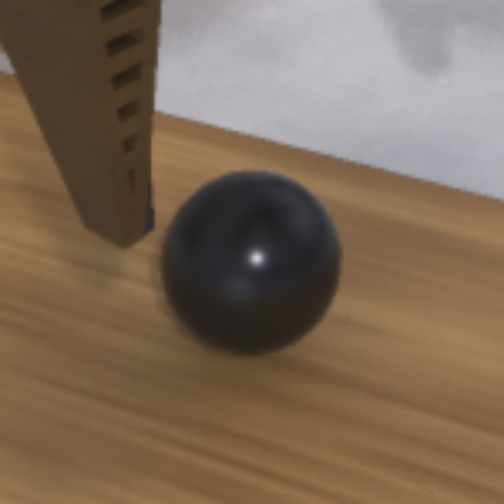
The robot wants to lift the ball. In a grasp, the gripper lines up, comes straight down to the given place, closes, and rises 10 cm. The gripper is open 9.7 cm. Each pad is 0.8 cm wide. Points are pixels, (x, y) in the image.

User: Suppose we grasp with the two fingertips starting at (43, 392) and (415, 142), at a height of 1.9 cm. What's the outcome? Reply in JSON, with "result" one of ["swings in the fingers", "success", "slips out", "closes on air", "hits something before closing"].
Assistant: {"result": "success"}
